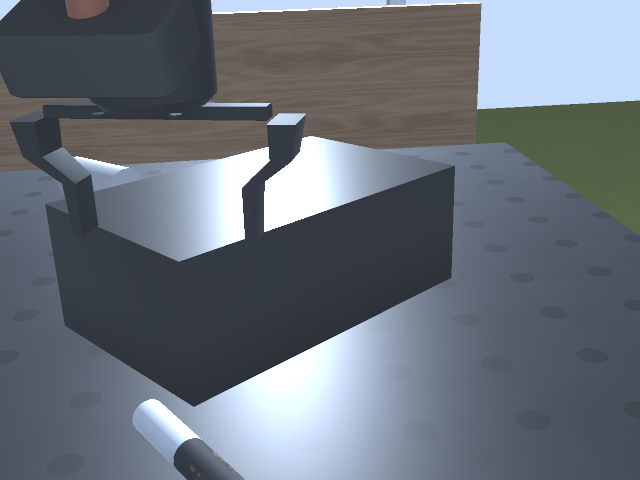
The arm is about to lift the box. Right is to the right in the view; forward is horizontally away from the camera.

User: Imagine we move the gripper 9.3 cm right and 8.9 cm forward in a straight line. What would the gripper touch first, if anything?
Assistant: Nothing
